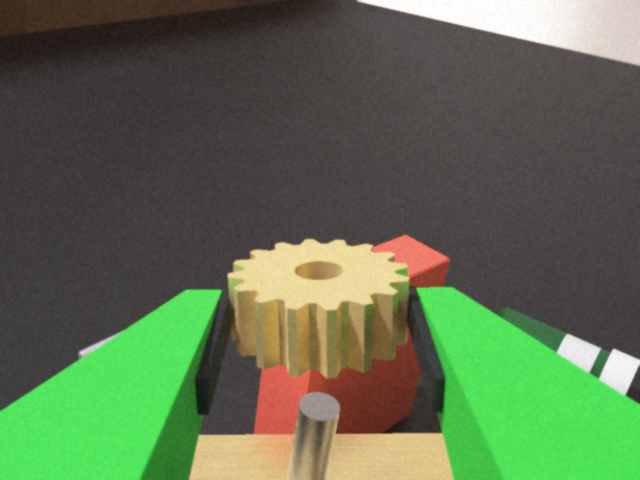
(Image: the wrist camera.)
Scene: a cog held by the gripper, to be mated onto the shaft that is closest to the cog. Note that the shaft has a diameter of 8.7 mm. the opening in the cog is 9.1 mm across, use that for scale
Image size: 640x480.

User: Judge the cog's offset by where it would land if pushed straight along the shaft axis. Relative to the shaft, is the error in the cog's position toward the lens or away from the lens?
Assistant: Toward the lens

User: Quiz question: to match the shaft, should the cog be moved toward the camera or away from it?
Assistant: Away from it

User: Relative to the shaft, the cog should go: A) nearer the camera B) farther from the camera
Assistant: B

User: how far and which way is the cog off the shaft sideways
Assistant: 3 mm left

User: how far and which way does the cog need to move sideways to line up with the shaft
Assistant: 3 mm right

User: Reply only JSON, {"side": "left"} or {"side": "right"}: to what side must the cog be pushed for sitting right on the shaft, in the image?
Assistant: {"side": "right"}

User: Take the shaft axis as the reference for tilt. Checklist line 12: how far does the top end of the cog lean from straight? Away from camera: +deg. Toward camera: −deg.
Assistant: 7°

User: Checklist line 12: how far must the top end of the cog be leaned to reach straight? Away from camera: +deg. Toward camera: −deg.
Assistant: -7°

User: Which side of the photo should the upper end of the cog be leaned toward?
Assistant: The right.
